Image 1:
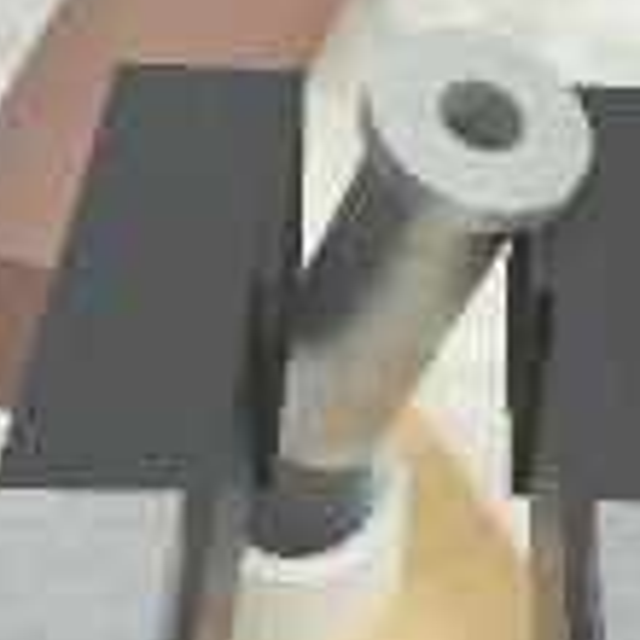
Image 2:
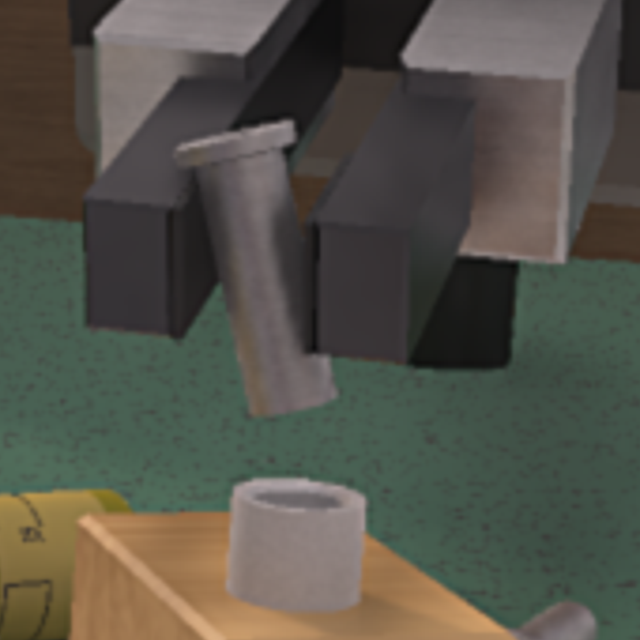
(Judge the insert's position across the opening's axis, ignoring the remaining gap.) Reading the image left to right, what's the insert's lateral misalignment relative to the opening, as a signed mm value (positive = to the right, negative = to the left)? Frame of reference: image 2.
-1.4 mm
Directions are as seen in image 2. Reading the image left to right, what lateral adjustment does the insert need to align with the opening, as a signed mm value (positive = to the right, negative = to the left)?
+1.4 mm
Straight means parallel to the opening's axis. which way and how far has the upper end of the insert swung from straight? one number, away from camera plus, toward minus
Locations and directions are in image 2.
+3°
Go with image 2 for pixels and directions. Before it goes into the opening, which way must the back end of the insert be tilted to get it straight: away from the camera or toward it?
The back end must be tilted 3° toward the camera.
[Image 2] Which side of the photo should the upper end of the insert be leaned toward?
The right.
